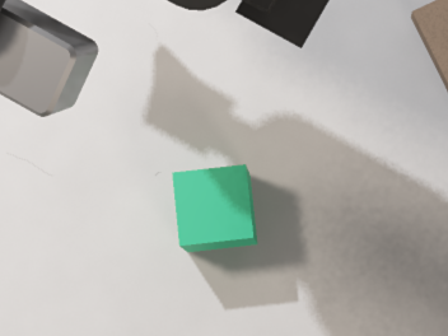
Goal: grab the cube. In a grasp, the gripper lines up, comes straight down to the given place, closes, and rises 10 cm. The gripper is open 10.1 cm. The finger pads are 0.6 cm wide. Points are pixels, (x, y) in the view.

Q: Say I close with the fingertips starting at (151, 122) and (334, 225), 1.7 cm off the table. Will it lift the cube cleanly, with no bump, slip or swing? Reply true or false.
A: false
